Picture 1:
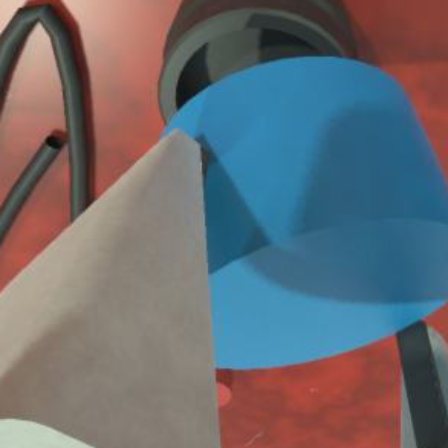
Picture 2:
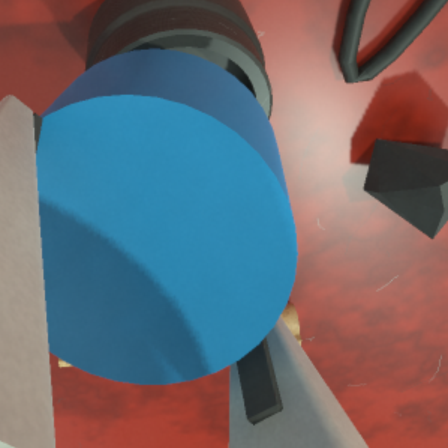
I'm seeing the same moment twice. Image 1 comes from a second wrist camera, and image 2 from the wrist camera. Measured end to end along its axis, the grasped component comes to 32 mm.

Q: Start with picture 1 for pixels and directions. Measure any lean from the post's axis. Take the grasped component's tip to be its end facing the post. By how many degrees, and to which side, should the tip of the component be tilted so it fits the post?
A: 12° to the right
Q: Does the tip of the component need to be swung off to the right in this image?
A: Yes.
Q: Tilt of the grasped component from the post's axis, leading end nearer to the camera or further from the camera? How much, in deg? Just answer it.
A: nearer, 16 deg
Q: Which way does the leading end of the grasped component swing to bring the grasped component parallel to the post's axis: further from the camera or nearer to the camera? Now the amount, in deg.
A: further, 16 deg
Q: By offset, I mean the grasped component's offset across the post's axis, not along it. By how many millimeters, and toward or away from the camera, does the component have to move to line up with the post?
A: 0.7 mm away from the camera.
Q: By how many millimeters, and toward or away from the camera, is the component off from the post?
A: 0.7 mm toward the camera.
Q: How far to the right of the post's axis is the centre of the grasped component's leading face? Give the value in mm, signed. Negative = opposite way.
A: 6.7
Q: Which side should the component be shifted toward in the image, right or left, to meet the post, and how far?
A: Left, 6.7 mm
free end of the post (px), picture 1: x=259, y=103
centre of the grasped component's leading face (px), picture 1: x=290, y=149
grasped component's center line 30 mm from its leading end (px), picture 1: x=325, y=294
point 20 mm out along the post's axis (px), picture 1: x=255, y=157
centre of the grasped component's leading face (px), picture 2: x=158, y=165
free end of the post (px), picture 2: x=181, y=113
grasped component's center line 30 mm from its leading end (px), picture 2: x=136, y=242
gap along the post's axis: 17.9 mm
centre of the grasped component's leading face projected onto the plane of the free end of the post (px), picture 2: x=153, y=115
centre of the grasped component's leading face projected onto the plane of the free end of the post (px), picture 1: x=289, y=101
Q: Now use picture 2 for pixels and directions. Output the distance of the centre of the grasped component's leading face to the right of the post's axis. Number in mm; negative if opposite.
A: -6.7
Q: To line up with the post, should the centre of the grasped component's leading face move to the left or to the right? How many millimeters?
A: right, 6.7 mm
